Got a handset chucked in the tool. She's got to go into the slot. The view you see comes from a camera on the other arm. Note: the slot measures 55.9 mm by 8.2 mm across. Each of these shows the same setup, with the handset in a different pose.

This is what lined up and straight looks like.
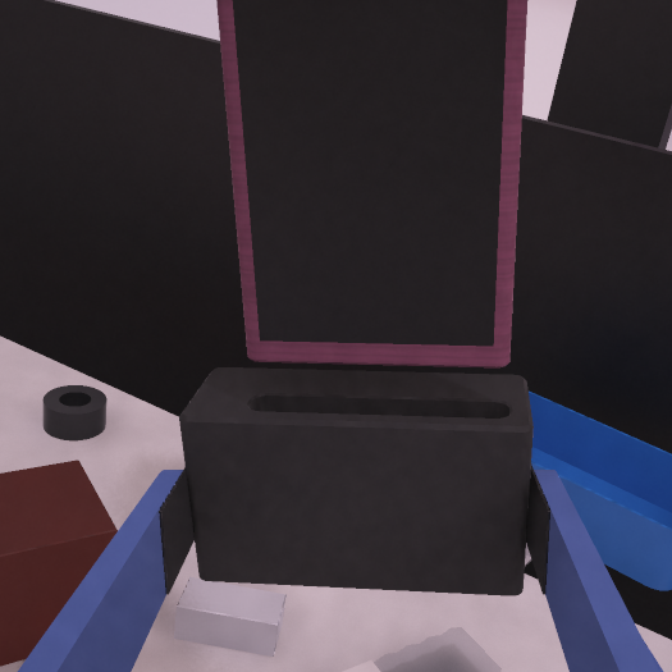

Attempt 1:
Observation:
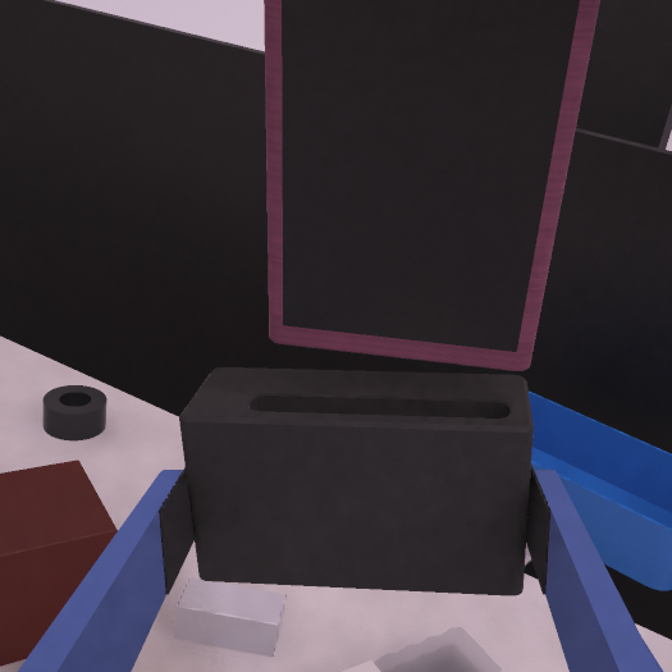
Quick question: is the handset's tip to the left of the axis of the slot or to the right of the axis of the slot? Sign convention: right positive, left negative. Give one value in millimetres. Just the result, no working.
+5
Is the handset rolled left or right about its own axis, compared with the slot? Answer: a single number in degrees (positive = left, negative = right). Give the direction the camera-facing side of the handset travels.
+1
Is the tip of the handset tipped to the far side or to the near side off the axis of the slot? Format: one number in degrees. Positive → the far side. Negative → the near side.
+10
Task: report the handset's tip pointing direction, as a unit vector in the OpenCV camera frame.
[-0.07, 0.83, 0.55]

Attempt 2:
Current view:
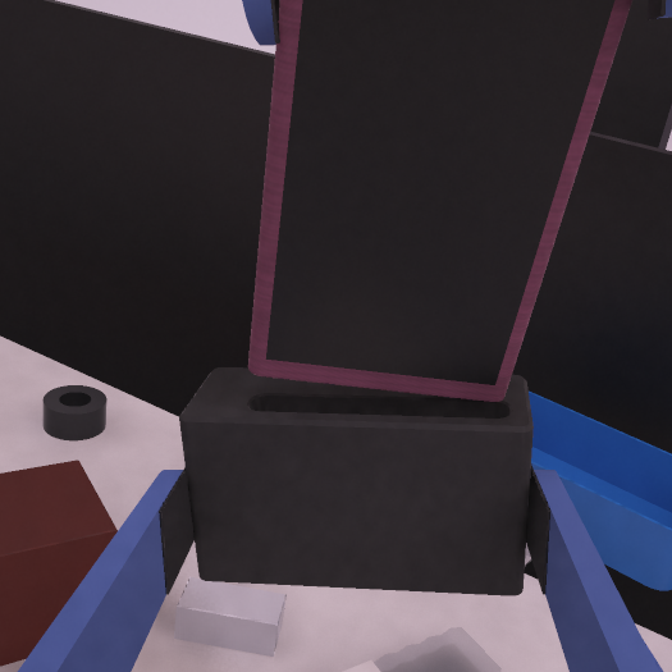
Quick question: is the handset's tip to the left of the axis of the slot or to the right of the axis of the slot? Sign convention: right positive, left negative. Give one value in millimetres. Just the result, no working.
0
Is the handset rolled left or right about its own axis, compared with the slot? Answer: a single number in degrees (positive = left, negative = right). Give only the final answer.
-8
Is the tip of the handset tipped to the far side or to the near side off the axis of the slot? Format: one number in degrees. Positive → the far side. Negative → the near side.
+13
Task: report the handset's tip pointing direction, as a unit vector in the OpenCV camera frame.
[-0.17, 0.80, 0.58]

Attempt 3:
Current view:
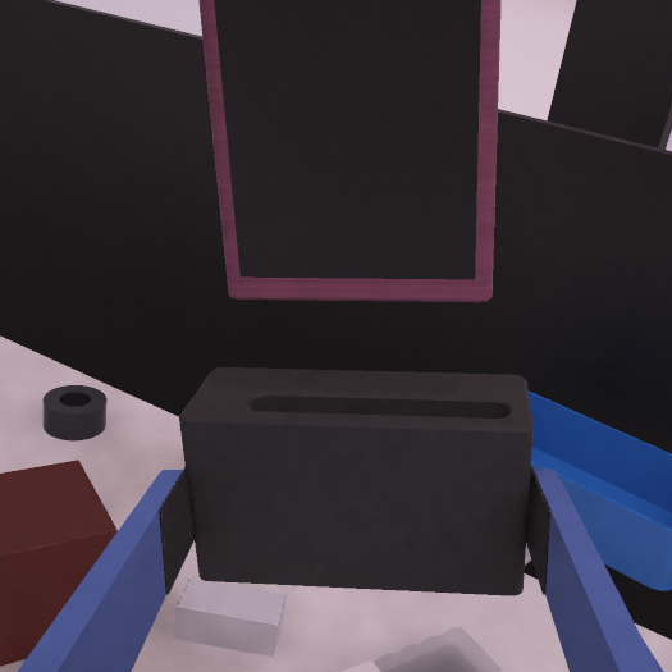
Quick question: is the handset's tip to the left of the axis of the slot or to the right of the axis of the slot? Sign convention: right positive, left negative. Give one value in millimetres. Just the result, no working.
-3
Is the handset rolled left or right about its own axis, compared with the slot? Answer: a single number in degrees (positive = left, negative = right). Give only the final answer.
0
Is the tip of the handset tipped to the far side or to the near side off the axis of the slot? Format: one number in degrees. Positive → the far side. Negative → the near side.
0
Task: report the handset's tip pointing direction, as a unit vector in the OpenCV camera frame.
[0.02, 0.92, 0.40]
